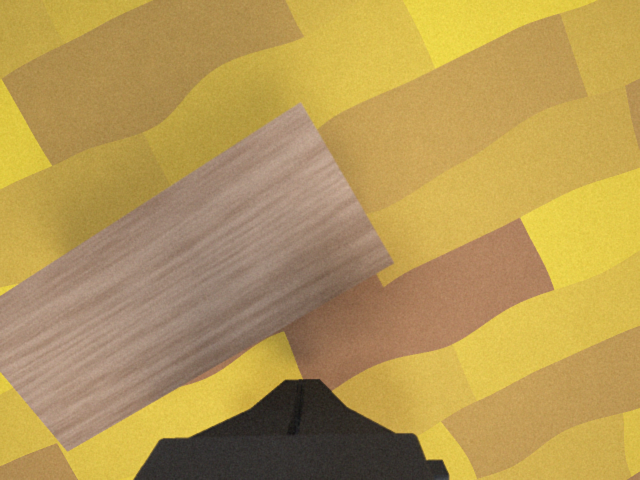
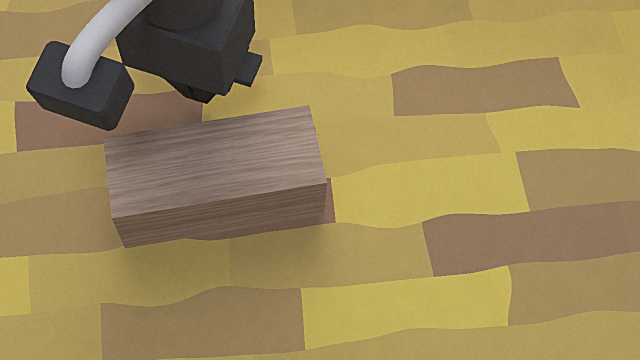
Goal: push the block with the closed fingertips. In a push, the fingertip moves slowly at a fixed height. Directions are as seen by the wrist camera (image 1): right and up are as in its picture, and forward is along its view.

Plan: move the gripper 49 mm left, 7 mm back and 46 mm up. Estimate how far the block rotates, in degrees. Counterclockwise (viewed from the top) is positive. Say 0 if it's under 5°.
-30

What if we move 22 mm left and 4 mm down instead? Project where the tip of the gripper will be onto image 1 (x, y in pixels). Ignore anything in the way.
[254, 395]

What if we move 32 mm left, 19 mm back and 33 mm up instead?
[220, 325]
